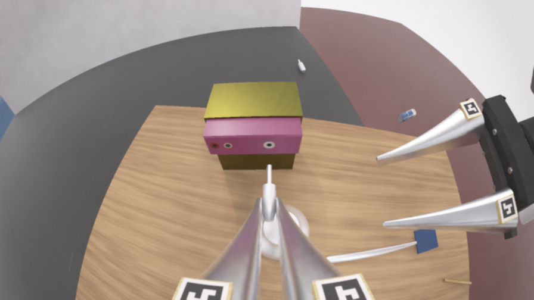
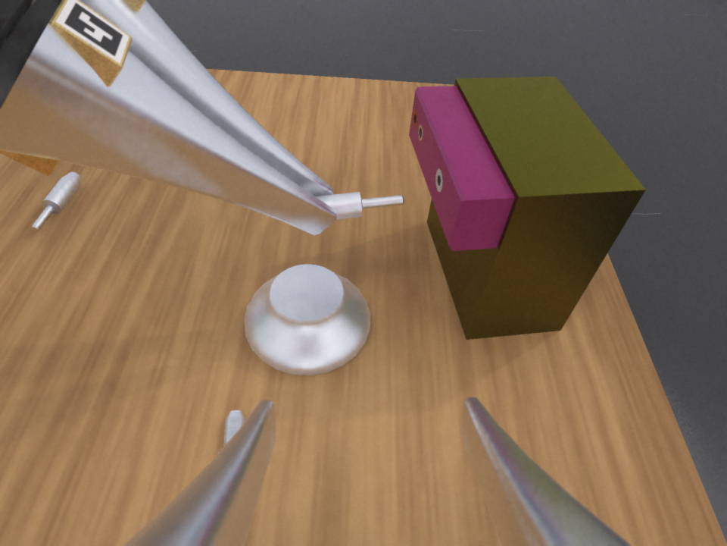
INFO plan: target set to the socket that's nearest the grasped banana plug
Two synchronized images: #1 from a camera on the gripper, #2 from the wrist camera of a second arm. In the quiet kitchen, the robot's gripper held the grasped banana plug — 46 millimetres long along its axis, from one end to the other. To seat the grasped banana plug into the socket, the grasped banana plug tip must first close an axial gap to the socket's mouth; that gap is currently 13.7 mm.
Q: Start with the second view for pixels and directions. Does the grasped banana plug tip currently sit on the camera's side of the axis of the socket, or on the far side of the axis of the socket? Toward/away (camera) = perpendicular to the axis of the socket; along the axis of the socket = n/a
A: Far side
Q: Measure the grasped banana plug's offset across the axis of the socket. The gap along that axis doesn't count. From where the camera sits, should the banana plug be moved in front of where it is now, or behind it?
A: in front
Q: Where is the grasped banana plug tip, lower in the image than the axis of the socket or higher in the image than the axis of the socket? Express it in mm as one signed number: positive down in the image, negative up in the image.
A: +7
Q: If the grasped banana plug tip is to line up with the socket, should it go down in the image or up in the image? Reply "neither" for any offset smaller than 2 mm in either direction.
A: Up
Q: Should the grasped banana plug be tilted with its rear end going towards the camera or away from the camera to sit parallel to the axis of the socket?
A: Towards
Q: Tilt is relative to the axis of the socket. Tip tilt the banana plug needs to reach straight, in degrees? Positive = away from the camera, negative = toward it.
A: +4°
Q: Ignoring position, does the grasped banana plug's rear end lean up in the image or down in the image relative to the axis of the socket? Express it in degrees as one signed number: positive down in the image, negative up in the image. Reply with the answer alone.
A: +3
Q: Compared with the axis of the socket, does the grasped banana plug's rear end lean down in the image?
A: Yes
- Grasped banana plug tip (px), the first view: (269, 165)
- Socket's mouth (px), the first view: (269, 145)
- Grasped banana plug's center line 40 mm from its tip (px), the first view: (269, 213)
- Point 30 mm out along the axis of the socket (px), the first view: (269, 177)
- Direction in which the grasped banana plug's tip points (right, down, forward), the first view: [0.01, -0.86, 0.50]
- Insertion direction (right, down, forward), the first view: [-0.01, -0.82, 0.58]
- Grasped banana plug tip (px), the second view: (403, 199)
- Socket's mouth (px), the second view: (439, 180)
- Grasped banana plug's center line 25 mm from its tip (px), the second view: (343, 206)
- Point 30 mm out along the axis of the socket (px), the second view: (366, 184)
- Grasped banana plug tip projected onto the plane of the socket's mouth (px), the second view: (435, 197)
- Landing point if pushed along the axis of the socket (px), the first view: (269, 151)
